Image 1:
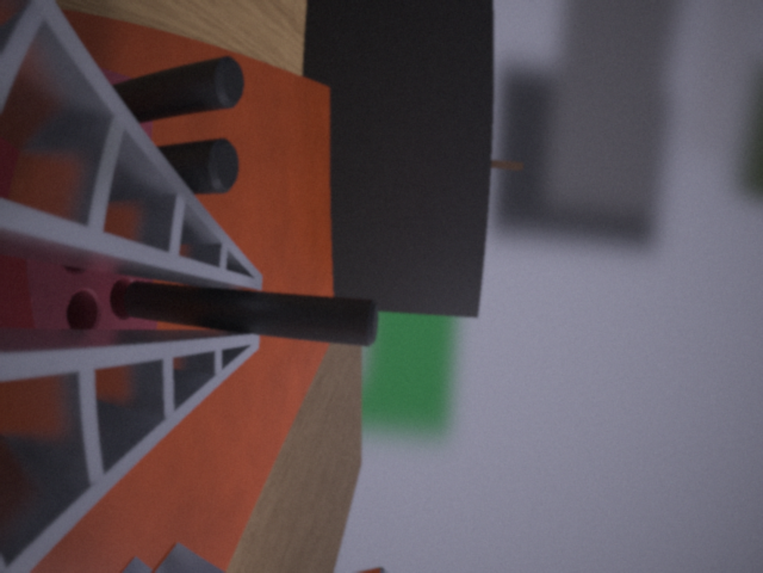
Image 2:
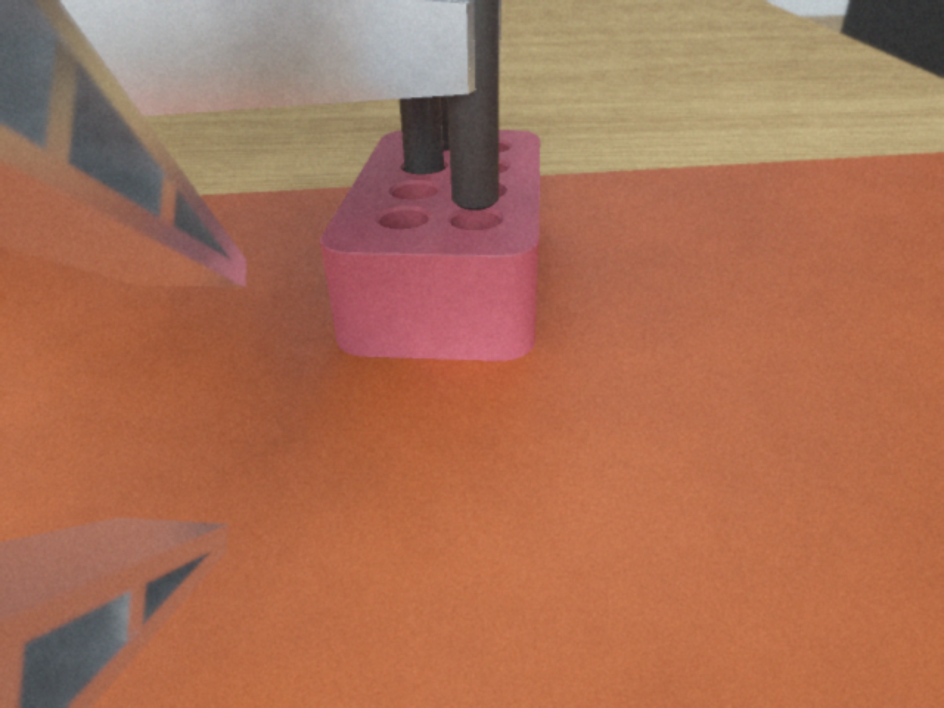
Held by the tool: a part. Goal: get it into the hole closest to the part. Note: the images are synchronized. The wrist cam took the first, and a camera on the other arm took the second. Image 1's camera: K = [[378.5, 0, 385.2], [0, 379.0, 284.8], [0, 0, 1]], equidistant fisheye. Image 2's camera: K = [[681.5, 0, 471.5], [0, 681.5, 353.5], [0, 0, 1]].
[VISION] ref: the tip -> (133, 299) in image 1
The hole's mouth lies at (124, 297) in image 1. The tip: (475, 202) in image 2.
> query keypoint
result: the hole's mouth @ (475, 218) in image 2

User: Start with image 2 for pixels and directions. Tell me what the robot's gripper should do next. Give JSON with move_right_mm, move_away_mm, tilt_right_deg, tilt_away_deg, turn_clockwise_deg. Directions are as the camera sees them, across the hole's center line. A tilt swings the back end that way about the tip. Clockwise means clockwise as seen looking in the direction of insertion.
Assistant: {"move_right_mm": -0.1, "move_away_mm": 0.1, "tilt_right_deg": 0, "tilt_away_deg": 0, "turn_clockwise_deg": 0}
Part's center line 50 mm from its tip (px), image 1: (285, 315)
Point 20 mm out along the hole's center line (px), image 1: (173, 303)
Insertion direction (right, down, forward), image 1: [-0.99, -0.06, 0.10]
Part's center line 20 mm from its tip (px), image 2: (473, 113)
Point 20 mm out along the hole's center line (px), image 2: (473, 131)
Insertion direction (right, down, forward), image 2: [0.02, 0.82, 0.58]
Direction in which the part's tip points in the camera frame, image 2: [0.03, 0.81, 0.58]
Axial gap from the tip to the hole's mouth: 3.9 mm
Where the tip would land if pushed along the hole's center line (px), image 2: (475, 218)
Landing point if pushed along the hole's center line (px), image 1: (125, 298)
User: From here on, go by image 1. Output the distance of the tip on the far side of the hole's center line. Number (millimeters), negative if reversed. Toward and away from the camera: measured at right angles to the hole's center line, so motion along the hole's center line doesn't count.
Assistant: +0.1
